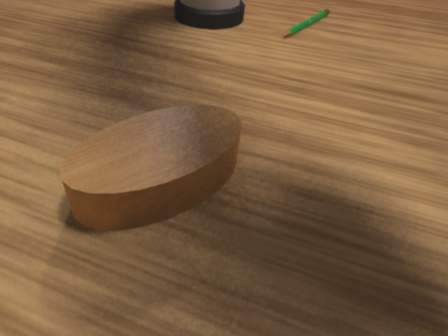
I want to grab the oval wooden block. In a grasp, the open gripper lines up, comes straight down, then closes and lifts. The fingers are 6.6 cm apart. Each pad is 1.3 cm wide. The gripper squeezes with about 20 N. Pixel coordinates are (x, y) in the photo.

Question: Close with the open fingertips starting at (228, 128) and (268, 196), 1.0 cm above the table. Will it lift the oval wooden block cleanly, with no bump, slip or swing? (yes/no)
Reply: no
